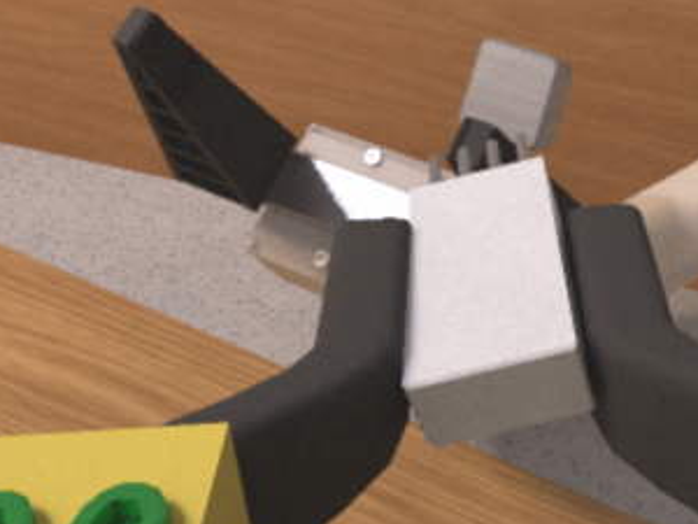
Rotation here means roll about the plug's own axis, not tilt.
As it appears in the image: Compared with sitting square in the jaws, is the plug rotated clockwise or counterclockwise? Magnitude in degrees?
12° counterclockwise

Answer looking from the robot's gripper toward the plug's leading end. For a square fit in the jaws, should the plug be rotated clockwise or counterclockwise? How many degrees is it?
12° clockwise

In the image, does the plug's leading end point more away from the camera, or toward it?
away
